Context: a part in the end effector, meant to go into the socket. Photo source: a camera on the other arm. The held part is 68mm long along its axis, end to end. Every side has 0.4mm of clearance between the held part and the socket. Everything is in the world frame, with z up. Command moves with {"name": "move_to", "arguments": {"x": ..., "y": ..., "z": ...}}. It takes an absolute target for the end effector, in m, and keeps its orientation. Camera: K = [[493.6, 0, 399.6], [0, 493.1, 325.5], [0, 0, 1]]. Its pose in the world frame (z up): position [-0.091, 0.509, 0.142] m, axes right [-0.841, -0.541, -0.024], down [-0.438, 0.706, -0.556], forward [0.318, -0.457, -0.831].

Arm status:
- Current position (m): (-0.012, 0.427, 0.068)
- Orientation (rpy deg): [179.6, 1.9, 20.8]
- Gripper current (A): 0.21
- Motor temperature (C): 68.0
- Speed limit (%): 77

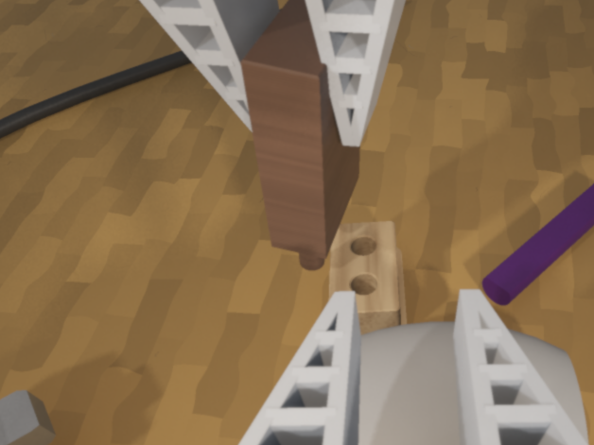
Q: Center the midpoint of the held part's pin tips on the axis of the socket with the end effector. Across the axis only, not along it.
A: {"name": "move_to", "arguments": {"x": -0.026, "y": 0.423, "z": 0.068}}
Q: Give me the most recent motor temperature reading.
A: 68.0 C
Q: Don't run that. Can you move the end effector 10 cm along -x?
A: {"name": "move_to", "arguments": {"x": -0.112, "y": 0.427, "z": 0.068}}
